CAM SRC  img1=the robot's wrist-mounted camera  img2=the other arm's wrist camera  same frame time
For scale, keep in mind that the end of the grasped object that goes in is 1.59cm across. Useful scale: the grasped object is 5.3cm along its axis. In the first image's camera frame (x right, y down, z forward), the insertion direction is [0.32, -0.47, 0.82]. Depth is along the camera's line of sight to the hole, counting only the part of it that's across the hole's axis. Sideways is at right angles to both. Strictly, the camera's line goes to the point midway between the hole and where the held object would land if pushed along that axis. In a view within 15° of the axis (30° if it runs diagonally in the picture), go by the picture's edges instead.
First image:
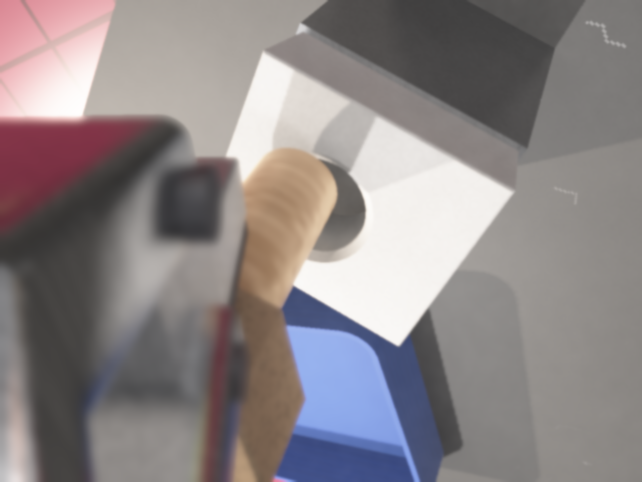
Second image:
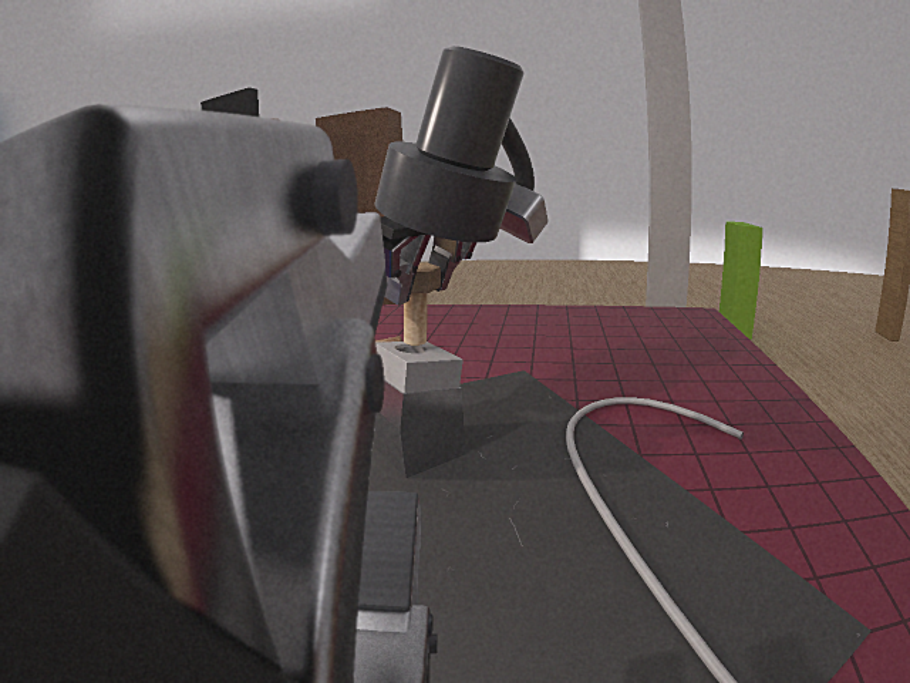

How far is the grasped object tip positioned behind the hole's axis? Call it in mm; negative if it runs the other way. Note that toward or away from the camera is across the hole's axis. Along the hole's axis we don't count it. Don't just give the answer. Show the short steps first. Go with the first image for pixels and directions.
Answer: The first image: tip at (296, 184), hole at (313, 210)
The second image: tip at (415, 341), hole at (411, 348)
Let g be the gap along the axis, d the offset away from the first image's camera, and s the offset to the right in the first image
s ≈ -5.6 mm
In the first image it looks -1.8 mm out along the axis: 0.54 g + 0.84 d + 0.04 s = -1.8
In the second image it looks 5.0 mm out along the axis: 0.97 g - 0.08 d - 0.23 s = 5.0
Solving: g = 3.5 mm, d = -4.1 mm
Final answer: -4.1

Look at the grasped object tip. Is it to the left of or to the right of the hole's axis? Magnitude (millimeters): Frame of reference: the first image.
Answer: 5.6 mm left

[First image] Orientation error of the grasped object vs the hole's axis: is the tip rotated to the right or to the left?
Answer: left

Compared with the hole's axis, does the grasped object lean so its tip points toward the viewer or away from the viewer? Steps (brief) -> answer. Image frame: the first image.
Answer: Tip at (296, 184)
20 mm back along its center line: (253, 252)
If it were straight, that would be at (250, 234)
The difference has a component of 12.9 px away from the viewer
At about 5.03 px/mm, that's 12.9 / 5.03 = 2.6 mm
Its rear end leans asin(2.6 / 20) = 7° that way, so its tip points toward the viewer
Final answer: toward
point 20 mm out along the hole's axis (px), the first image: (273, 262)
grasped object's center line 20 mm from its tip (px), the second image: (415, 314)
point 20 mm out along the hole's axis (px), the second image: (414, 319)
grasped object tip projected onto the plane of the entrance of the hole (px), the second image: (414, 346)
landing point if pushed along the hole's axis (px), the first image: (303, 176)
